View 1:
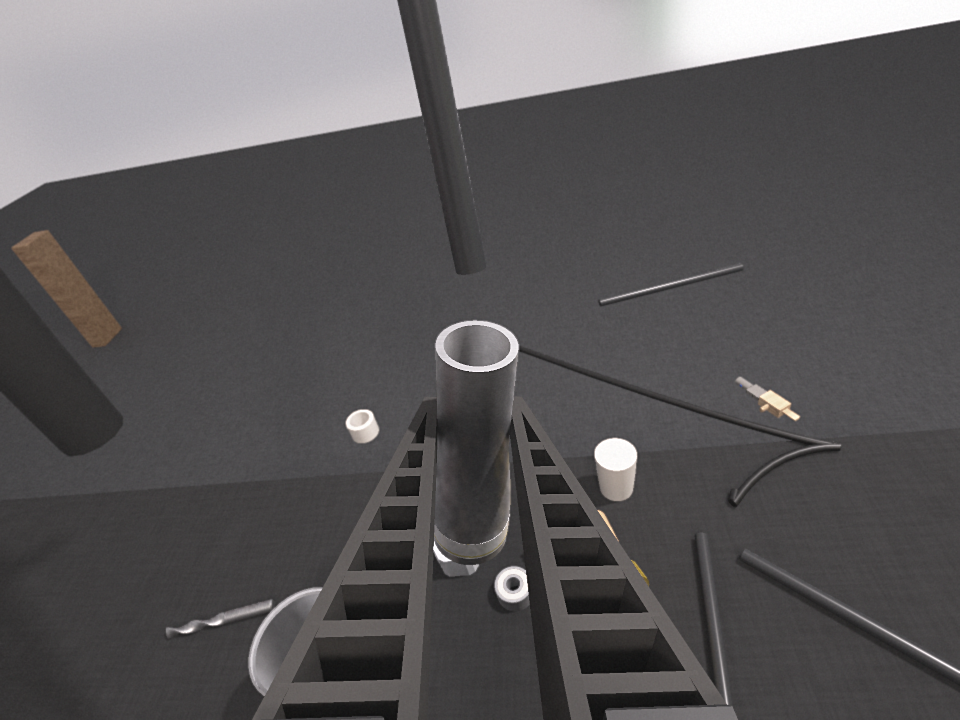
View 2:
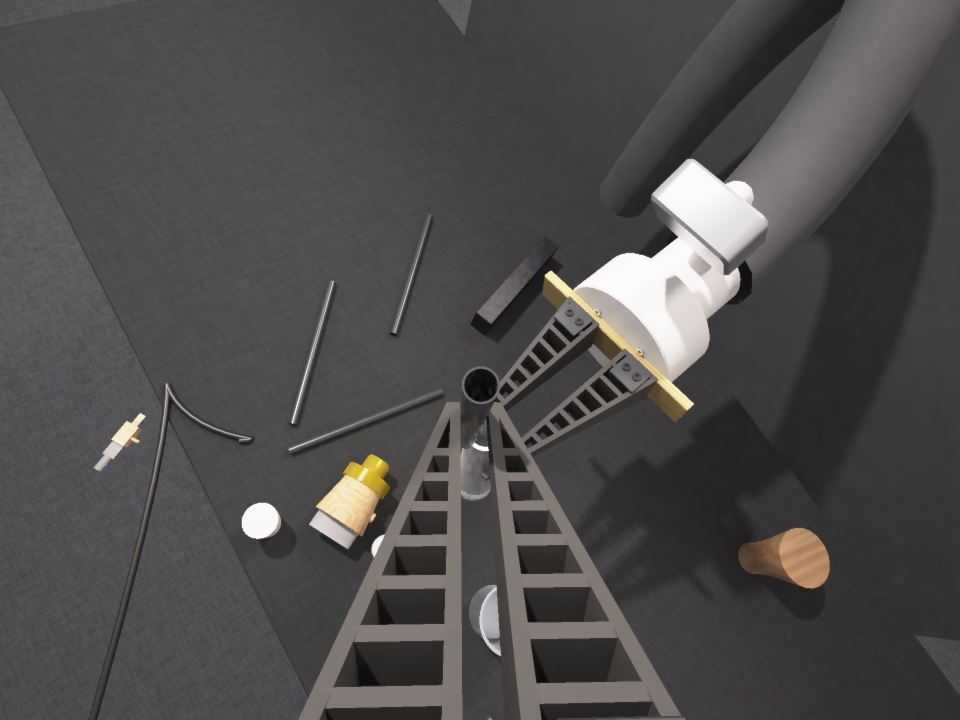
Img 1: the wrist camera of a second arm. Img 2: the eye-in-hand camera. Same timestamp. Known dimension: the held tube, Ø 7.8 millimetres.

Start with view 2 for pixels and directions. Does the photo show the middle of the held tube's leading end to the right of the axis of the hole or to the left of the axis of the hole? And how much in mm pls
left, 8.2 mm
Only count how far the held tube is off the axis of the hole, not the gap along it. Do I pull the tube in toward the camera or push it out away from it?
Push it out away from the camera, 12.1 mm.
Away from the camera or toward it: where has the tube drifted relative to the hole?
Toward it
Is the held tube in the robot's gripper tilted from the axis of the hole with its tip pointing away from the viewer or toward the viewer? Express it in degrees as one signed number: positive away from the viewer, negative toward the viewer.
18
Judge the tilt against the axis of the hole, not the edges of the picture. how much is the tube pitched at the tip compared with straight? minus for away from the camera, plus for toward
-18°
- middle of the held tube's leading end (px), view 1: (471, 269)
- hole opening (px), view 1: (477, 344)
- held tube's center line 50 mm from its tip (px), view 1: (425, 41)
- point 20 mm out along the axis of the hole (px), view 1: (479, 273)
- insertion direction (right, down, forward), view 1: [-0.03, 0.77, 0.64]
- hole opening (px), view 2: (485, 431)
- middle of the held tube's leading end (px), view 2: (466, 440)
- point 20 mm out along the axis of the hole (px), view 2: (489, 415)
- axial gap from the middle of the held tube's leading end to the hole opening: 12.7 mm
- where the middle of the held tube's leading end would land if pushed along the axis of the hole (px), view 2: (464, 450)
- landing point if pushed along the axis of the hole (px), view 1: (470, 311)
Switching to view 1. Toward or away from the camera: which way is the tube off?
Away from the camera
